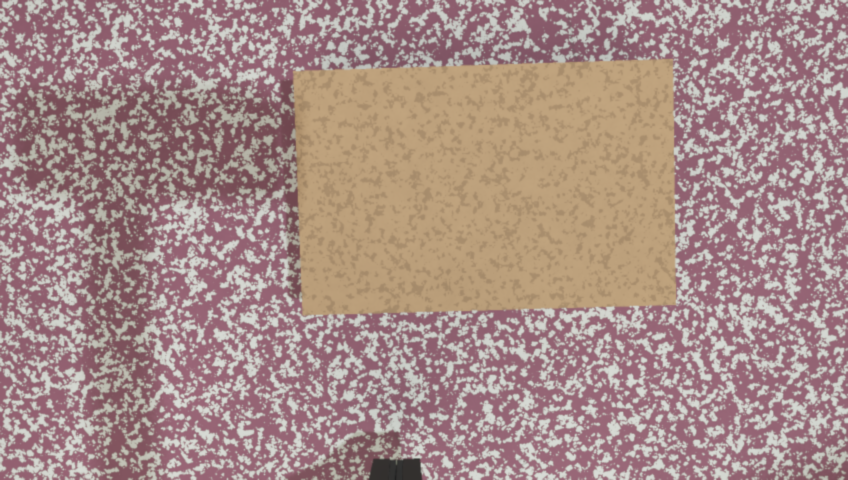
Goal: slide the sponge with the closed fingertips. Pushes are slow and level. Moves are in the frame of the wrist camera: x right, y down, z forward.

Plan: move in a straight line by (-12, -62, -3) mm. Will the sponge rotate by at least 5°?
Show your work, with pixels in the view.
The push goes from (397, 478) to (350, 253).
In the view, it goes mostly up.
The center of mass is at (481, 190).
The push's line passes left of the center of mass.
Pushing up, left of the center of mass, turns it clockwise.
Answer: Yes
